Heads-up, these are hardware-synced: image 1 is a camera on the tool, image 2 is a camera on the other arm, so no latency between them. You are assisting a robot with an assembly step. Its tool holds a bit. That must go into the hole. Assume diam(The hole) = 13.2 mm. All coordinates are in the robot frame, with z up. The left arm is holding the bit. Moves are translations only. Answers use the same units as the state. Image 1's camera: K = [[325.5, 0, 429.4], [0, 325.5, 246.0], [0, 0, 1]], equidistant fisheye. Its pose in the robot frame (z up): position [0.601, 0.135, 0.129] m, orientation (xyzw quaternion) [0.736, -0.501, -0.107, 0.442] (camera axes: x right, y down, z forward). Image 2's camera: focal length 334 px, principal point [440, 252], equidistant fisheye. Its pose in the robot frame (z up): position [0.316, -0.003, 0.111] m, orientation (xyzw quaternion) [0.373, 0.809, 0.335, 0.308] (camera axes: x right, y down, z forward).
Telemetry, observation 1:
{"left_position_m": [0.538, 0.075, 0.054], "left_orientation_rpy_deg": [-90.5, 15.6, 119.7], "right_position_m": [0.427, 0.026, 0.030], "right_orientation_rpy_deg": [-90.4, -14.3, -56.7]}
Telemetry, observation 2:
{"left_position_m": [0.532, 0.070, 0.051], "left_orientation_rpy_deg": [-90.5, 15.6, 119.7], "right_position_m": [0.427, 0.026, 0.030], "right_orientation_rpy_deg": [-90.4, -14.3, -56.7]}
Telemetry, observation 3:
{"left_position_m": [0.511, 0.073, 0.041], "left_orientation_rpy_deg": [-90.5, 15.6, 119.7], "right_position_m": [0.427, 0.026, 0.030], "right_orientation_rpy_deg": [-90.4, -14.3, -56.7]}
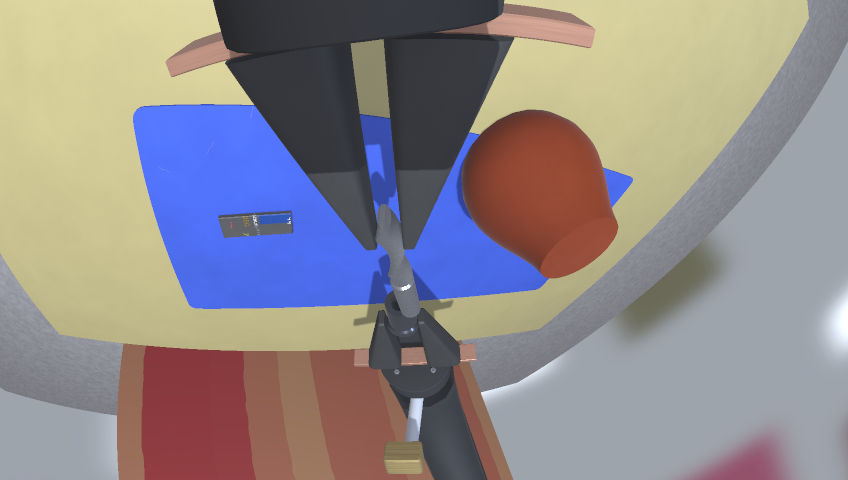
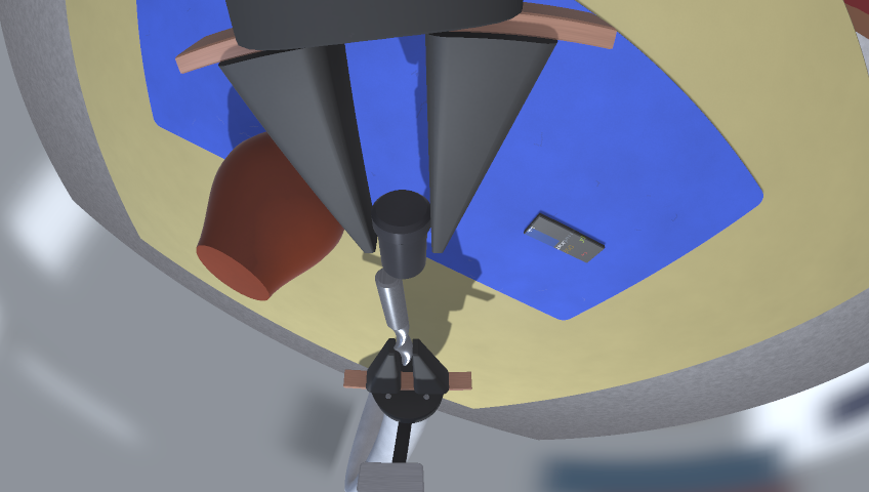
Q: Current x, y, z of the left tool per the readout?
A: [0.511, 0.073, 0.041]

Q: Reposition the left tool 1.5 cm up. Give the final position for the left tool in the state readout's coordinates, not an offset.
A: [0.511, 0.073, 0.056]

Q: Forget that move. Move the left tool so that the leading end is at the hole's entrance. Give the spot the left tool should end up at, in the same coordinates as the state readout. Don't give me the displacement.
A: [0.506, 0.076, 0.033]
